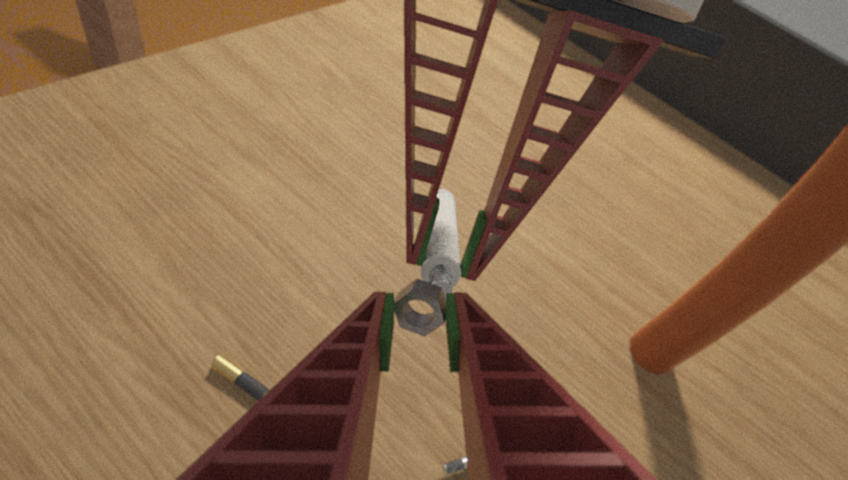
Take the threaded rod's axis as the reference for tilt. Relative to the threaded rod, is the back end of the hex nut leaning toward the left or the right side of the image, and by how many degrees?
Toward the left side, 9.7 degrees
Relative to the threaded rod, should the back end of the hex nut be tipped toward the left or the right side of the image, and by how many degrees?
Toward the right side, 9.7 degrees
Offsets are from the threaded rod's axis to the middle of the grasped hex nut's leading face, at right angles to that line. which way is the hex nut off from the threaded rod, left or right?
left
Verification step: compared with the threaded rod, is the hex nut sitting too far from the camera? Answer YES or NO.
NO
